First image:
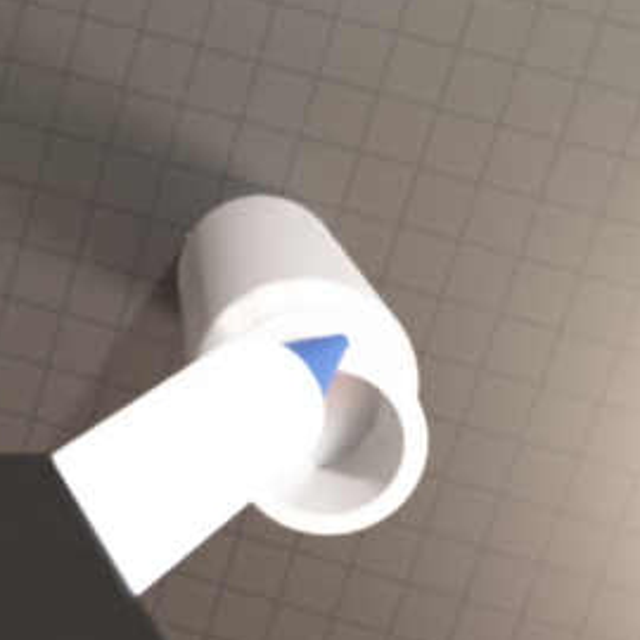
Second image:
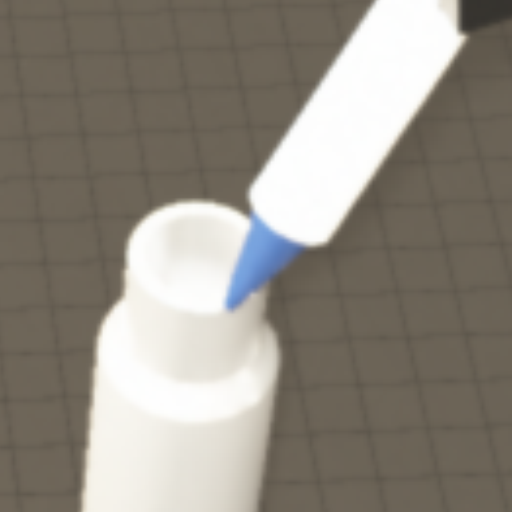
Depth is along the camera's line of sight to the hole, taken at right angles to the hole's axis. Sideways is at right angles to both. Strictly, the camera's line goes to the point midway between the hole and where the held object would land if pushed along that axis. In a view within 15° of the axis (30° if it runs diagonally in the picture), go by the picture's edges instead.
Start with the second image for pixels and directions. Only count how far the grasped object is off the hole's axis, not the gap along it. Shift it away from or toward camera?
Away
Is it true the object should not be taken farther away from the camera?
No
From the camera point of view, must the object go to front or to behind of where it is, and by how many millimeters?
To behind, 12.7 mm
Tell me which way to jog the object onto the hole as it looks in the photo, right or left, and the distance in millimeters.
Left, 5.6 millimeters
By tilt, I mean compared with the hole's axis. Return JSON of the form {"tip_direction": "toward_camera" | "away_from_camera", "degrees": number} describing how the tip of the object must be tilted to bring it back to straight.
{"tip_direction": "away_from_camera", "degrees": 24}
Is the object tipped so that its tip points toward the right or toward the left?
Its tip points toward the left.
